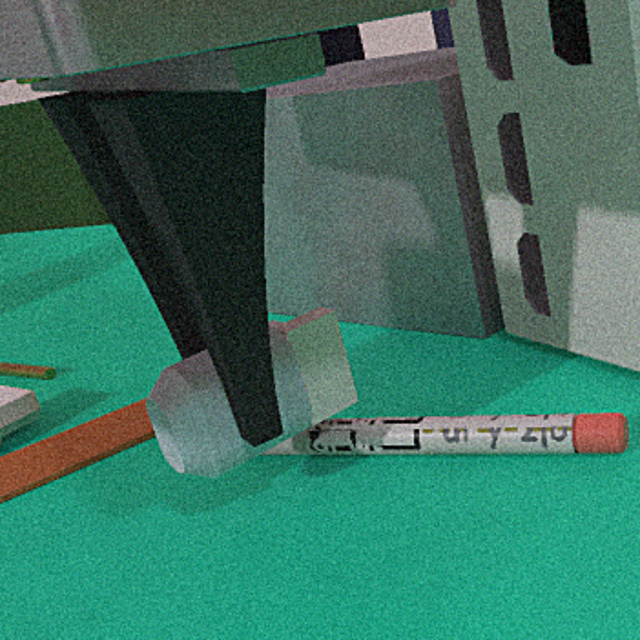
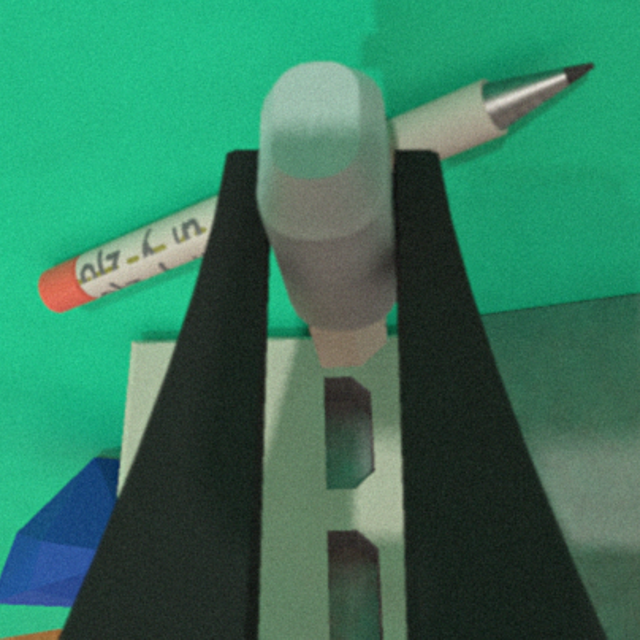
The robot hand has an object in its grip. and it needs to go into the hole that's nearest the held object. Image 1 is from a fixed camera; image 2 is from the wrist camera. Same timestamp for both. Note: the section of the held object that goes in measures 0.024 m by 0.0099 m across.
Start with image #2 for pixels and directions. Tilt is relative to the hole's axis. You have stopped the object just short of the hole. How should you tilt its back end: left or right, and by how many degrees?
Right, 7°
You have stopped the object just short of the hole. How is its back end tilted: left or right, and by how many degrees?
Left, 7°
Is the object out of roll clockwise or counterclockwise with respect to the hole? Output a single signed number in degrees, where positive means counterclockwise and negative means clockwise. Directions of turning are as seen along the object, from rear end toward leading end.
-1
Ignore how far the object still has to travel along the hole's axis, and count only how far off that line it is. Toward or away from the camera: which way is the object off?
Toward the camera
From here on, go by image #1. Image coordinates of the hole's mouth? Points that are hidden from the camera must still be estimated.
(532, 274)
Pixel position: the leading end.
(335, 352)
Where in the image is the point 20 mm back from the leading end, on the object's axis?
(265, 387)
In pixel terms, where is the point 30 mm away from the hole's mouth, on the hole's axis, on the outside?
(447, 310)
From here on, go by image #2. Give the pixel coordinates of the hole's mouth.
(348, 431)
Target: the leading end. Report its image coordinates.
(353, 294)
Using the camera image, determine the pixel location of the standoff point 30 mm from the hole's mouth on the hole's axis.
(350, 373)
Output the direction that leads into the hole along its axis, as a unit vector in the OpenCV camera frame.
[0.00, 0.56, 0.83]
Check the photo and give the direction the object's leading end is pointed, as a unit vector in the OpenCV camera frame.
[0.12, 0.56, 0.82]
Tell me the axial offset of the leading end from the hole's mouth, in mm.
63.6
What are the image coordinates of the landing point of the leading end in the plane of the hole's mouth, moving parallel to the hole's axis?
(349, 437)
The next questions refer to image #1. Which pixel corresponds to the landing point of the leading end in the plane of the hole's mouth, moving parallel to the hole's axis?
(532, 269)
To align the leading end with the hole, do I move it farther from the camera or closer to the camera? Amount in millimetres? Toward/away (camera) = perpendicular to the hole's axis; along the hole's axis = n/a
0.5 mm farther
